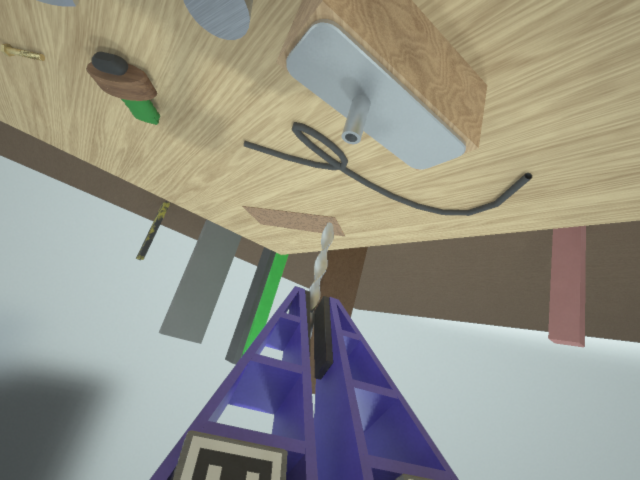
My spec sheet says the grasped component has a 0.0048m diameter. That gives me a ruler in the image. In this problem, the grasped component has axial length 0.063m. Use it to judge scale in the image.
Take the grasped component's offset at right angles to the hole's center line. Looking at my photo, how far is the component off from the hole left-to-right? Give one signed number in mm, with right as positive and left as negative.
+1.9 mm
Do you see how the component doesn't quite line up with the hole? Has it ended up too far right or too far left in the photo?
It's ended up too far right.
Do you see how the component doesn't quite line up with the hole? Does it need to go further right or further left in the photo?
It needs to go further left.
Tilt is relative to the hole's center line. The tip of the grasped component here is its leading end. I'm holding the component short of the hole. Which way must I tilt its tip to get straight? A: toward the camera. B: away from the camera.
A
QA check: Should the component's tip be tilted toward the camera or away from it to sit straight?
The tip should be tilted 4.6° toward the camera.
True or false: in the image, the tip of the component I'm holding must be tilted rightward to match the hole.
True
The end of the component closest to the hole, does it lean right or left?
It leans left.
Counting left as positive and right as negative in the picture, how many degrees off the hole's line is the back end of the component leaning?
-2.2°
